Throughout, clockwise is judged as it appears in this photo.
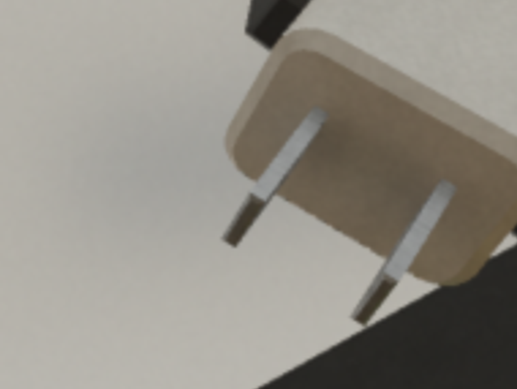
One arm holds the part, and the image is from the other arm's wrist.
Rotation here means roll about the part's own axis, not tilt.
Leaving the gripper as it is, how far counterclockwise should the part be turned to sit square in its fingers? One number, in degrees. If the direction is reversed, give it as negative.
-8

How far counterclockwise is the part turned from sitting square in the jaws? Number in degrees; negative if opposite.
8
